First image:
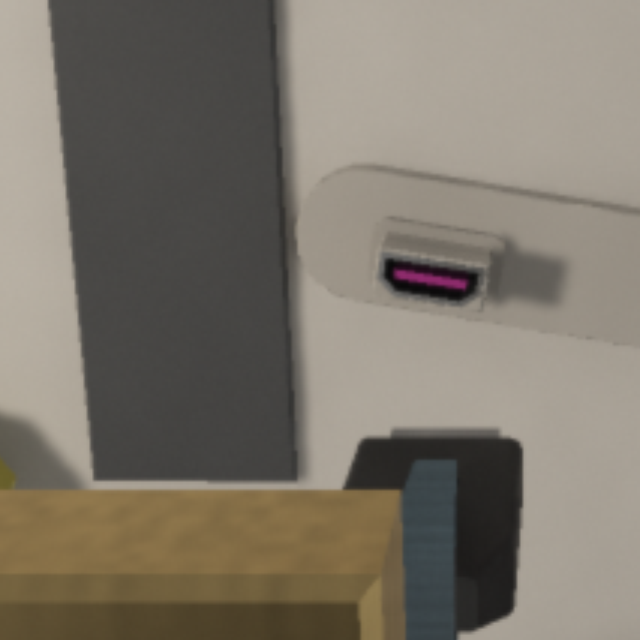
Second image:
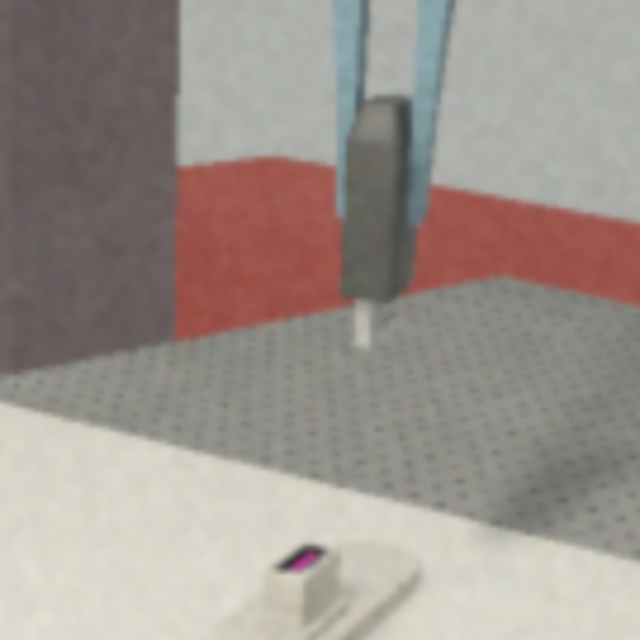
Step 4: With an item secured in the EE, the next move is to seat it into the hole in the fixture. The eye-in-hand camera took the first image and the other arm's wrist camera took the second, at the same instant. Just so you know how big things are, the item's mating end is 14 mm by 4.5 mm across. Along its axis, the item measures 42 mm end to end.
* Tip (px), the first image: [447, 443]
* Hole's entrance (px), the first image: [430, 280]
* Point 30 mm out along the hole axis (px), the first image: [409, 343]
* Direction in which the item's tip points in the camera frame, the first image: [0.01, -0.29, 0.96]
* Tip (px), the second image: [375, 339]
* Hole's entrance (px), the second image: [303, 559]
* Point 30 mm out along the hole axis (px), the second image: [309, 399]
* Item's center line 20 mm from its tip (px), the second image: [380, 227]
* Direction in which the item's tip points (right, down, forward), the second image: [-0.03, 0.96, 0.28]
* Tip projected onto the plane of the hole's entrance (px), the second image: [364, 555]
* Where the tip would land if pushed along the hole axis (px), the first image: [468, 342]
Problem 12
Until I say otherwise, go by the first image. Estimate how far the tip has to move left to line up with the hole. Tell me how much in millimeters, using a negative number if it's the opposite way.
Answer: 8.2
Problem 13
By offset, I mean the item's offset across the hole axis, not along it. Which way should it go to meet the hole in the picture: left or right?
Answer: Left
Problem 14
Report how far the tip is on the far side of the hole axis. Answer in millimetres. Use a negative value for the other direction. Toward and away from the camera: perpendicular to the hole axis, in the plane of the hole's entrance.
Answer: 8.2
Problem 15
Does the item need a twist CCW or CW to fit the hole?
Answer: It needs a 9° twist CW.
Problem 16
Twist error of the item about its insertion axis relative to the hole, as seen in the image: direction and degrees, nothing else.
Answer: counterclockwise 9°
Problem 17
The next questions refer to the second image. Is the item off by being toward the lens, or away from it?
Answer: Away from the lens, 3.5 mm.
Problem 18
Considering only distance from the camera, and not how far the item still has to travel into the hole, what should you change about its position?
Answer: Move it closer to the camera
